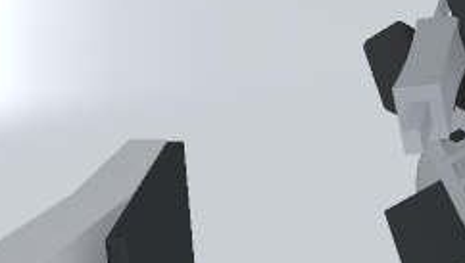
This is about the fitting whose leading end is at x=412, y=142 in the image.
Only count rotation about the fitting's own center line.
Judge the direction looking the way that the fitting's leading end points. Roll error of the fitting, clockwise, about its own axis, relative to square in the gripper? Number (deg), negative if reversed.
-25
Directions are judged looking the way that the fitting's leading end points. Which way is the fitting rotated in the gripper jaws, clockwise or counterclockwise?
counterclockwise
